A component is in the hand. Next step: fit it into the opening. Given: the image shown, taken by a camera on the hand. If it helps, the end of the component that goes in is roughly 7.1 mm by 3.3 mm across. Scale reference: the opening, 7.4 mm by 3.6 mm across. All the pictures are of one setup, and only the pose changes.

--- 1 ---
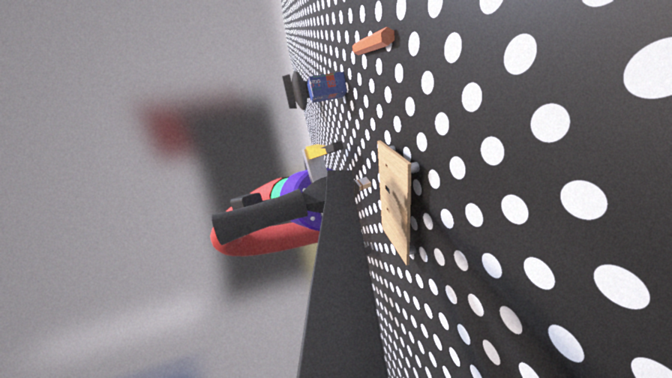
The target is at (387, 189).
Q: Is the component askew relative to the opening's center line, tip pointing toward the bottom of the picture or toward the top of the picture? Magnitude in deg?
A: up, 4.4°
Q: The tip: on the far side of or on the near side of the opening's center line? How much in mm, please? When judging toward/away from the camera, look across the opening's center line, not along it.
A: near side, 3.7 mm
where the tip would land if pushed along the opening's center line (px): (386, 177)

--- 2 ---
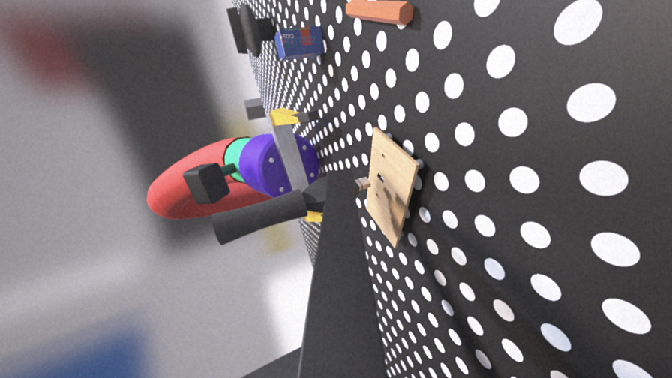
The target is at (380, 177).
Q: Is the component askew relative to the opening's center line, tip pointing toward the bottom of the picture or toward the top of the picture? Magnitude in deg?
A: 0.0°
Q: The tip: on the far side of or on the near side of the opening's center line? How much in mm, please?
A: 0.0 mm
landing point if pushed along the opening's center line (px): (380, 177)

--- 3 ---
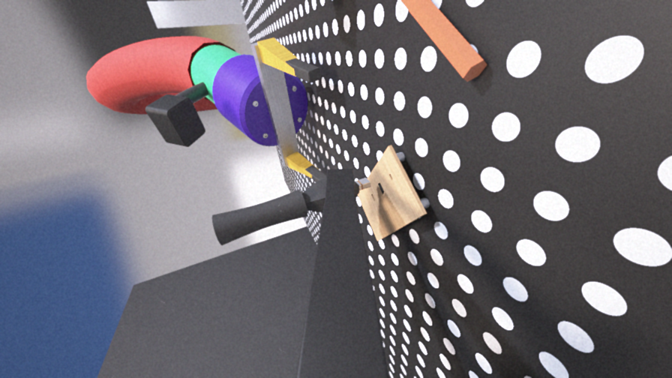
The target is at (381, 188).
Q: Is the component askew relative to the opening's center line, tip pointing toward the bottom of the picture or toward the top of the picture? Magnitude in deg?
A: up, 0.7°
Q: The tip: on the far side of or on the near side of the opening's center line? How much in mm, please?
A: far side, 1.2 mm
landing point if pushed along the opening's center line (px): (377, 179)
